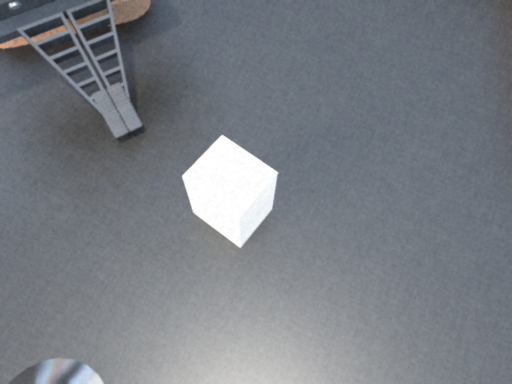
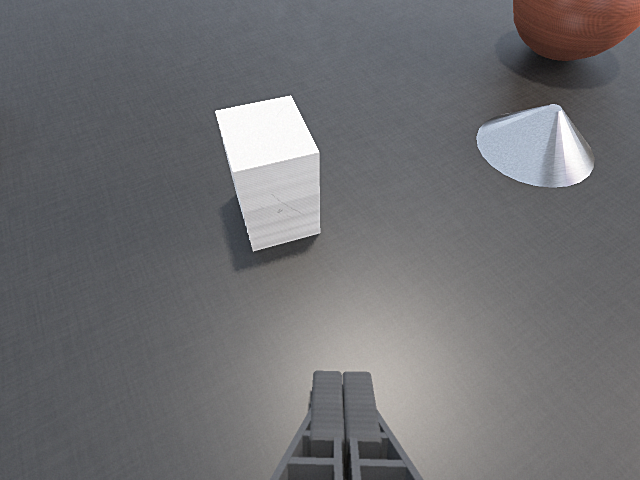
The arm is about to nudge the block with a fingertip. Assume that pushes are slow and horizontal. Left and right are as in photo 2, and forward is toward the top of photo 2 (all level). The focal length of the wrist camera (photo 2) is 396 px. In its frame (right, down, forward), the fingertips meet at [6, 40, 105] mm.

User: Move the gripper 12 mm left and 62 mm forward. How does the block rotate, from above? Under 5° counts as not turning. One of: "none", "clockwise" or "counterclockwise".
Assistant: counterclockwise

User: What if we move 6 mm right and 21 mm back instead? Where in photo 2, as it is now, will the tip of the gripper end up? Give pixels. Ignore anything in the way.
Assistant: [369, 478]

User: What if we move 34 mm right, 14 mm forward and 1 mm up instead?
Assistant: [458, 336]

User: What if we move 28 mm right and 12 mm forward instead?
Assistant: [438, 343]
